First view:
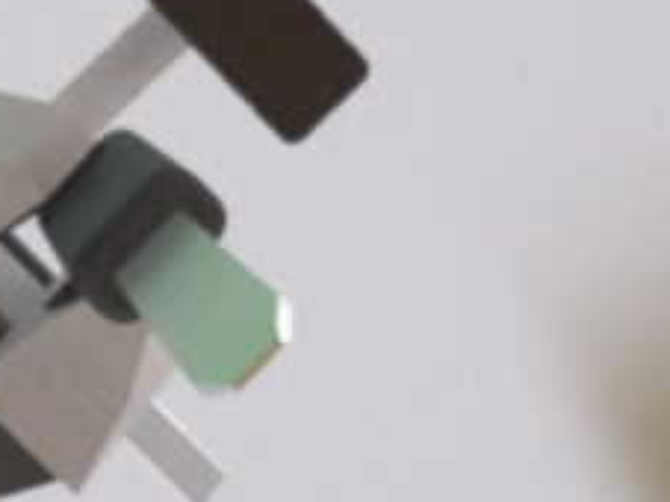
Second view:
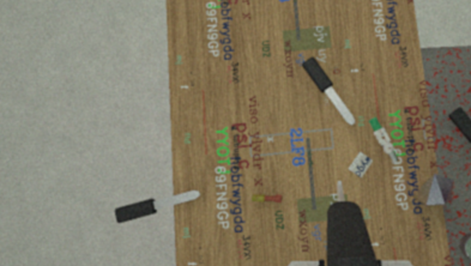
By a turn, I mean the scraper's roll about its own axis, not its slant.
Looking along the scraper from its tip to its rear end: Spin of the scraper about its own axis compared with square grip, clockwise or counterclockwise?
counterclockwise
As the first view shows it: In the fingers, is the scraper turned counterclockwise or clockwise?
counterclockwise
